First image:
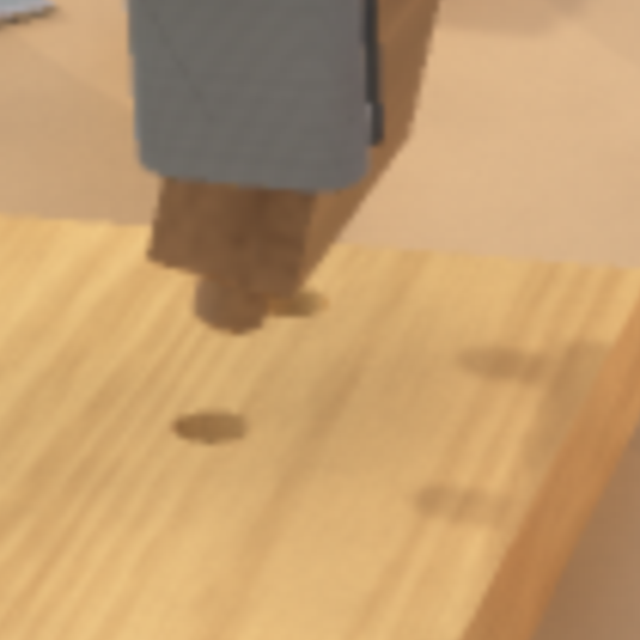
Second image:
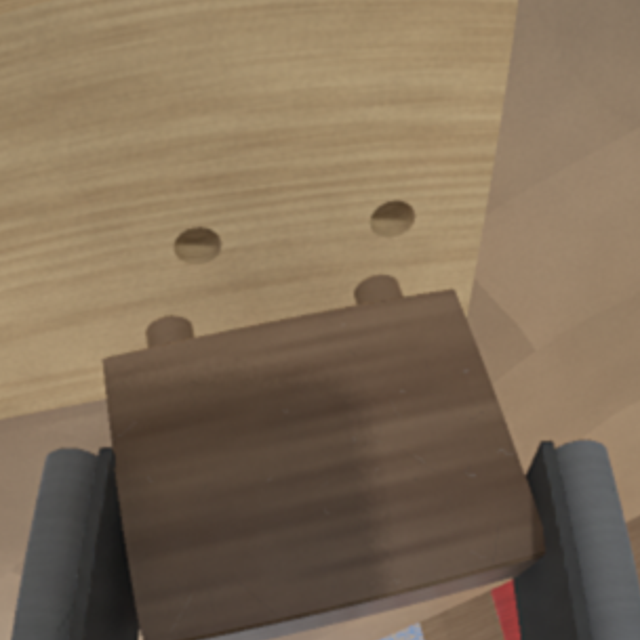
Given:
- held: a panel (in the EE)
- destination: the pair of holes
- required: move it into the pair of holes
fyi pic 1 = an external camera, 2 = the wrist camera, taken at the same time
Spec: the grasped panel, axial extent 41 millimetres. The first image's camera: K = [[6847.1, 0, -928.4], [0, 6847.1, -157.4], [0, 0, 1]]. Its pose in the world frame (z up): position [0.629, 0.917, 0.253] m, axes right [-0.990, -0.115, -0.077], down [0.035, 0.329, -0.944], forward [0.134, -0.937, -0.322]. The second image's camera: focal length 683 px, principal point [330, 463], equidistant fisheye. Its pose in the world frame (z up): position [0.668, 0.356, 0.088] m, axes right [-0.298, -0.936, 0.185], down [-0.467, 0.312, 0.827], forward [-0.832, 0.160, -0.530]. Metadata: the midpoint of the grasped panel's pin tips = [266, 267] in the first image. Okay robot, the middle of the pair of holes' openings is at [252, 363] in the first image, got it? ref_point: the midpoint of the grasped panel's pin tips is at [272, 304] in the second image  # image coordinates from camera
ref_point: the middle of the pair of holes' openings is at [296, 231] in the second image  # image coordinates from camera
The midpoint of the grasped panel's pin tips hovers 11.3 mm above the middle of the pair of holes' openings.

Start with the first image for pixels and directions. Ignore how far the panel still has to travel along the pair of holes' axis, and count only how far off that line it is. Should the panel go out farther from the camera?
Yes

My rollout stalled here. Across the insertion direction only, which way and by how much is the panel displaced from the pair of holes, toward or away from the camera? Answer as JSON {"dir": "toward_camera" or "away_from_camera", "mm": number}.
{"dir": "toward_camera", "mm": 5.5}
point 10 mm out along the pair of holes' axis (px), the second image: [307, 276]
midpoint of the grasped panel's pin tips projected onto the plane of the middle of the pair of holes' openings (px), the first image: [269, 389]

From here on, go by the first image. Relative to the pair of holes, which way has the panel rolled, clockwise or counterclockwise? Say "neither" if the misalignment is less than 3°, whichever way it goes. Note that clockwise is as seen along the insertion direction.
neither

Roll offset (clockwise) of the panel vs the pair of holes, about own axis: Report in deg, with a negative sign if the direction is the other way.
0

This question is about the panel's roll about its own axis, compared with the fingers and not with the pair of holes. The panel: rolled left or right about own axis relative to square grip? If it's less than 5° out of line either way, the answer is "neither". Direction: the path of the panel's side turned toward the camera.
neither
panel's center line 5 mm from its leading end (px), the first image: [277, 213]
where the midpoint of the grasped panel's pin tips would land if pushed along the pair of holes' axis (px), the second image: [262, 251]
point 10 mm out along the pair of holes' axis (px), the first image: [249, 256]

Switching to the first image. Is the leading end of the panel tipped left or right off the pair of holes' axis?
left

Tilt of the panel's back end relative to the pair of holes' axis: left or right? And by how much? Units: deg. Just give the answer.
right, 12°
